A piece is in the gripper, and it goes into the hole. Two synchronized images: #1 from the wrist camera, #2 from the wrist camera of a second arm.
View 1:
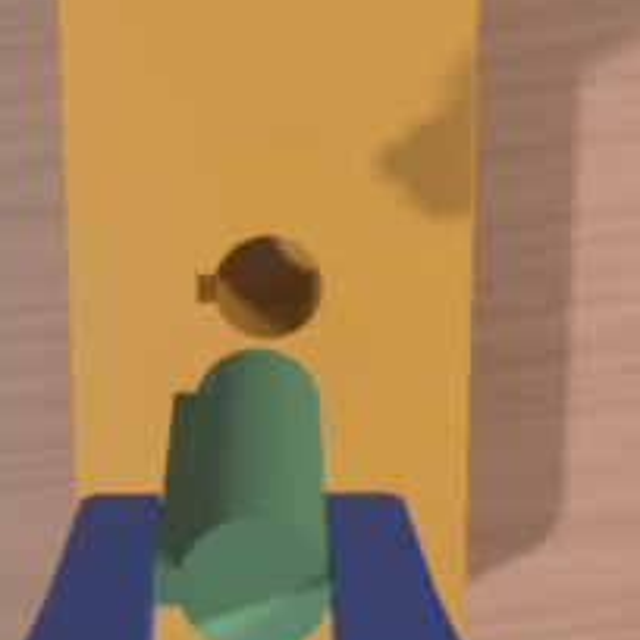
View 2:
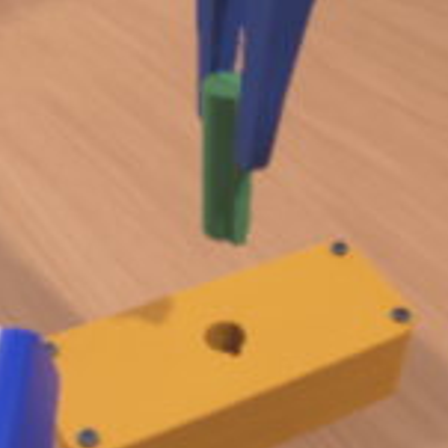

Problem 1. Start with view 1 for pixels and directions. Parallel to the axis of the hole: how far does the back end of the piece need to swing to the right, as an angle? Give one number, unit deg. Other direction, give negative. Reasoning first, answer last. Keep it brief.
Tip at x=257, y=407
30 mm back along its center line: x=255, y=548
If it were straight, that would be at x=259, y=541
The difference has a component of 4.5 px to the left
At about 13.23 px/mm, that's 4.5 / 13.23 = 0.3 mm
Its back end leans asin(0.3 / 30) = 1° that way, so its tip points to the right
Final answer: 1
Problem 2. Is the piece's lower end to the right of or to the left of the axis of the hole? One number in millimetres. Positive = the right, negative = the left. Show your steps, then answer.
Tip at x=257, y=407, hole at x=267, y=288
Gap along the axis ≈ 37.7 mm
Pushed straight in, it lands at x=255, y=285
Its miss has a component of 12.0 px to the left
Scale that way ≈ 9.54 px/mm
Offset = 12.0 / 9.54 = 1.3 mm
Final answer: -1.3
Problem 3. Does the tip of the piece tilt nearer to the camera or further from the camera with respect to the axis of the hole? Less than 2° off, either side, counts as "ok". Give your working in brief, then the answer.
Tip at x=257, y=407
30 mm back along its center line: x=255, y=548
If it were straight, that would be at x=259, y=541
The difference has a component of 7.8 px further from the camera
At about 12.13 px/mm, that's 7.8 / 12.13 = 0.6 mm
Its back end leans asin(0.6 / 30) = 1° that way, so its tip points nearer to the camera
Final answer: ok
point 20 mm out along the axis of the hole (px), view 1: x=269, y=348
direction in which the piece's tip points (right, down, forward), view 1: [-0.02, -0.32, 0.95]
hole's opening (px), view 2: x=225, y=335
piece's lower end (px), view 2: x=225, y=227
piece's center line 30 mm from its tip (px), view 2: x=228, y=113
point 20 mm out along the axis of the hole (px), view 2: x=224, y=280
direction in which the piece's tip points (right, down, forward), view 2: [-0.06, 0.72, 0.69]
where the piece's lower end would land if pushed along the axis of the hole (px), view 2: x=226, y=339
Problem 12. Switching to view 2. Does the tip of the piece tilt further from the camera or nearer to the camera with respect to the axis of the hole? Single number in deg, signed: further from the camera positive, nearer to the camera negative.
0
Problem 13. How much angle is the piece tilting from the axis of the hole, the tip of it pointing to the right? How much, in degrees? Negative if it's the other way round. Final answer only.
-1
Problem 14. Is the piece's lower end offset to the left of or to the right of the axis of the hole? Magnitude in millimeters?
right, 0.3 mm
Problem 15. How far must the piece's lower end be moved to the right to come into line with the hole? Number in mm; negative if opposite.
-0.3
